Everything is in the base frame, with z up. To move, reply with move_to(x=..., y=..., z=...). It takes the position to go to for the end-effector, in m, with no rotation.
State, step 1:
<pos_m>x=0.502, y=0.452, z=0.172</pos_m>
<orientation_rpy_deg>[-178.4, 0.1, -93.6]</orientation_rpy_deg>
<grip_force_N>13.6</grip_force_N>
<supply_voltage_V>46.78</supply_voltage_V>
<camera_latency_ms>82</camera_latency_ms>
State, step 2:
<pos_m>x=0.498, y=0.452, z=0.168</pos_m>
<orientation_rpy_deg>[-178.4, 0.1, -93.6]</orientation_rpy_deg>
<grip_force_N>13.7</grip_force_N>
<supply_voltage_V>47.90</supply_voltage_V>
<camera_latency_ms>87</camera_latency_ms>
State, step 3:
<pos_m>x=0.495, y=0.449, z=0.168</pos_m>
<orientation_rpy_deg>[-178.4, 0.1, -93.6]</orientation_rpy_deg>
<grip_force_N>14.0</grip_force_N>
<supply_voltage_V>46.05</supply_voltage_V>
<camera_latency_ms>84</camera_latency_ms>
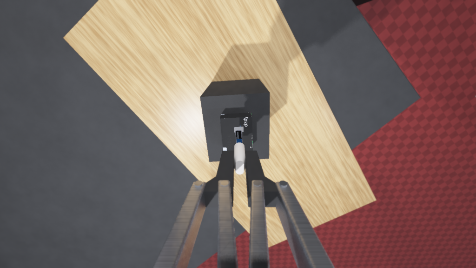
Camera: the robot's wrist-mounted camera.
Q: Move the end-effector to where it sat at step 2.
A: move_to(x=0.498, y=0.452, z=0.168)
